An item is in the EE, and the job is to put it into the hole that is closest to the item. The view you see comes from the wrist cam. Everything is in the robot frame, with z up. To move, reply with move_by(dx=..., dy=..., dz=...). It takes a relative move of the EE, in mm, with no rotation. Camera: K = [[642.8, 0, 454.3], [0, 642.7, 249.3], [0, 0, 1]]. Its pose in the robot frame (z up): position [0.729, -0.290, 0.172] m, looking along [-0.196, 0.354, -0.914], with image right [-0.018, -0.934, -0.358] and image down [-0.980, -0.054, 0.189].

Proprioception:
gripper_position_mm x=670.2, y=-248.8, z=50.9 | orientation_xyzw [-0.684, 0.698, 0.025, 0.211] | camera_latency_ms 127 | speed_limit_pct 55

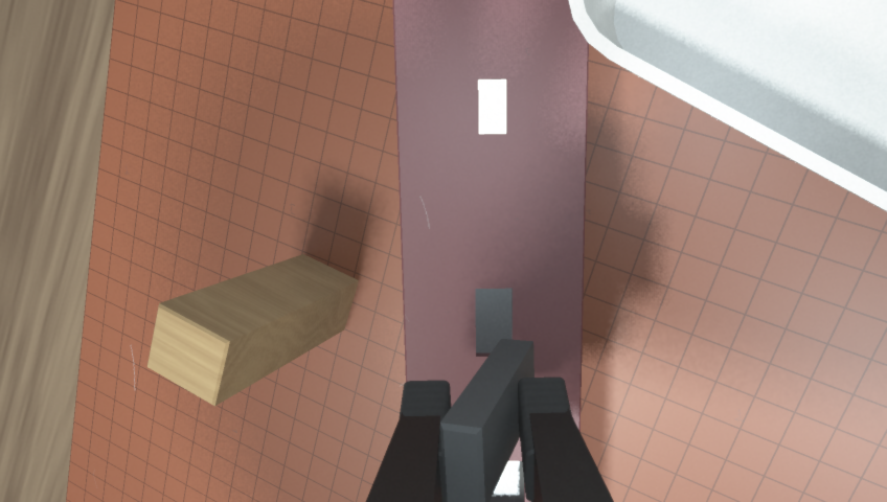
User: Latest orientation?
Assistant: [-0.684, 0.698, 0.025, 0.211]
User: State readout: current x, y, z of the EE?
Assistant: x=670.2, y=-248.8, z=50.9
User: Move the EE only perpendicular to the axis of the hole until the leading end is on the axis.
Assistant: move_by(dx=9.3, dy=5.3, dz=1.8)
